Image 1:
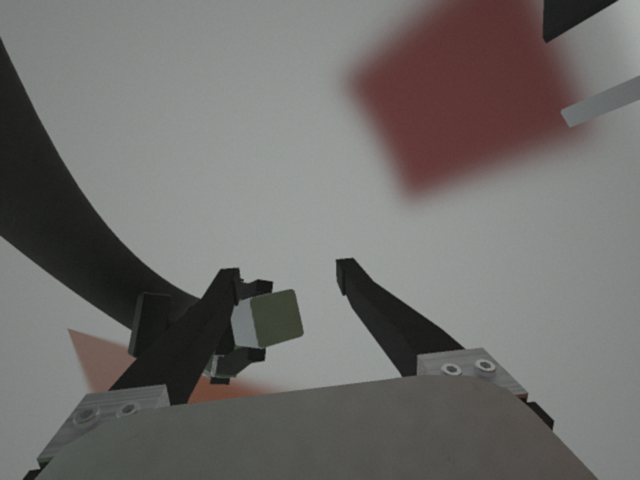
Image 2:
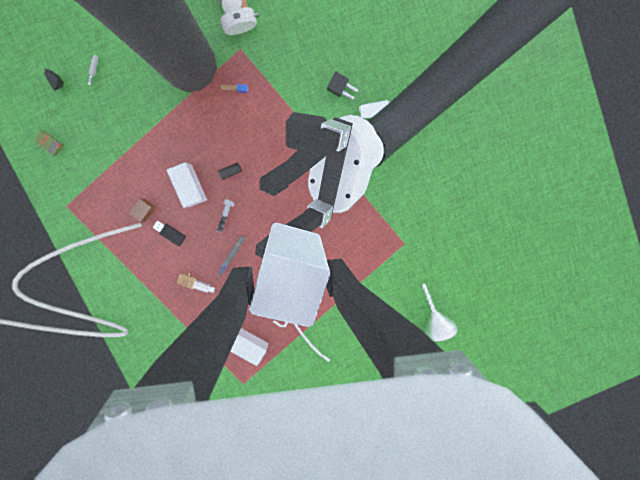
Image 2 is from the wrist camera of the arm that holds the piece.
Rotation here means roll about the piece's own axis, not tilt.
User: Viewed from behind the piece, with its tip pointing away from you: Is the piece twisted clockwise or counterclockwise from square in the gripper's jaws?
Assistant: Clockwise
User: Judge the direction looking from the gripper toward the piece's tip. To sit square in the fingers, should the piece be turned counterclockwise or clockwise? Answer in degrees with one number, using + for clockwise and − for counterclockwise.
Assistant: -19.6
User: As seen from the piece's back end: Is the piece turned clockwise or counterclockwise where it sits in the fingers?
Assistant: Clockwise
